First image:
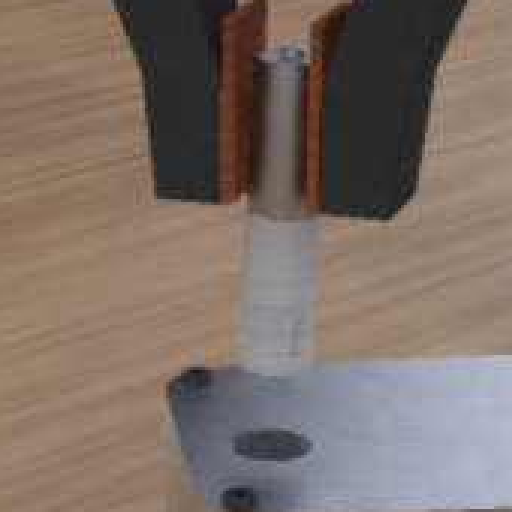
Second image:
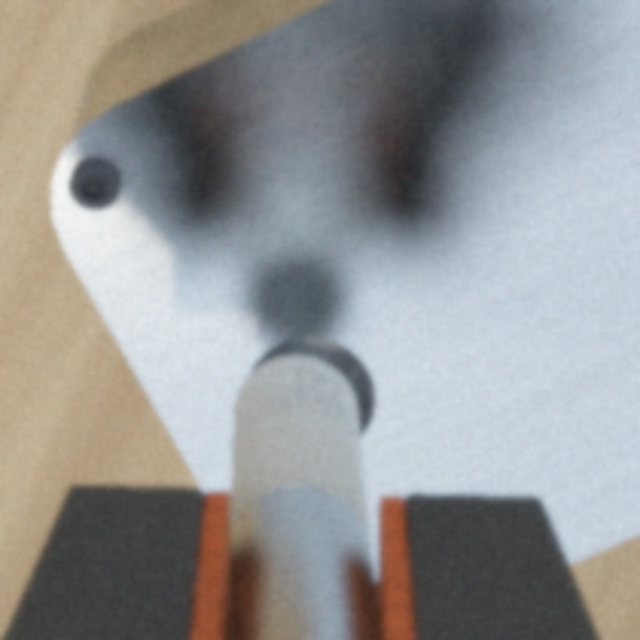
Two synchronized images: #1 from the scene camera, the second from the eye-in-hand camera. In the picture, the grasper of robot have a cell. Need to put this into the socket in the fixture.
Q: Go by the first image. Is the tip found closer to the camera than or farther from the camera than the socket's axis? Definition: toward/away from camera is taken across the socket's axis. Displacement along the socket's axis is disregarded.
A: Farther
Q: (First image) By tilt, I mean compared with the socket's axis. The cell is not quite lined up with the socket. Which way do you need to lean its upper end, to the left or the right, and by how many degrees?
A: To the left, 1.8°
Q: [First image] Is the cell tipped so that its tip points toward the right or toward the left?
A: Its tip points toward the left.
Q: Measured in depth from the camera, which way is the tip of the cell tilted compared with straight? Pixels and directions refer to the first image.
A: Toward the camera
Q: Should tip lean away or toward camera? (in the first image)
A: away
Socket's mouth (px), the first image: (270, 445)
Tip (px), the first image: (273, 366)
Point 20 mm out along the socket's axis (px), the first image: (274, 313)
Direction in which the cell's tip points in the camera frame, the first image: [-0.02, 0.90, 0.43]
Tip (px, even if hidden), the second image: (295, 411)
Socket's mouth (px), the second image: (309, 398)
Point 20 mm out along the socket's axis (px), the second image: (310, 520)
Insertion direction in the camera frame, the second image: [0.04, -0.22, 0.98]
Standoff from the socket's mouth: 10.3 mm
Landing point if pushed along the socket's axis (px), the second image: (295, 355)
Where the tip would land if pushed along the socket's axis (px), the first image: (271, 433)
